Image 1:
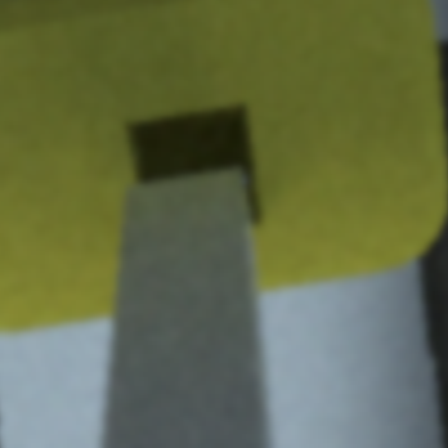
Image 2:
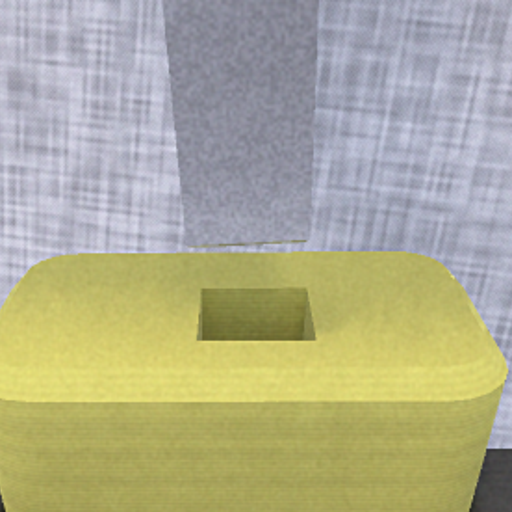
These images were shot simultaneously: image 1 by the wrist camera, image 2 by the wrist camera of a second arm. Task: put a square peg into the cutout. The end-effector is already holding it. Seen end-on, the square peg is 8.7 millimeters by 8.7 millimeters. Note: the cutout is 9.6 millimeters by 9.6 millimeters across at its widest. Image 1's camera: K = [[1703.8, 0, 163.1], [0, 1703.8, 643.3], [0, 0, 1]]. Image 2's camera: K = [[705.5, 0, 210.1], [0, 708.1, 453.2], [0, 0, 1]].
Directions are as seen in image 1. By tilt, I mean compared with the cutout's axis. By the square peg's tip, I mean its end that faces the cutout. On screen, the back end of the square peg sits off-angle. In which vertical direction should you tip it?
Up
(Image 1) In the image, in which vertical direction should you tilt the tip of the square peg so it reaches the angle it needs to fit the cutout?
Down
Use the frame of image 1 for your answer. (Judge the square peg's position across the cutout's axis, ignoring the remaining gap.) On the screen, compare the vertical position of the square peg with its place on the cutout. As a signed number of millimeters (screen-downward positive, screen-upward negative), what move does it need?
-2 mm
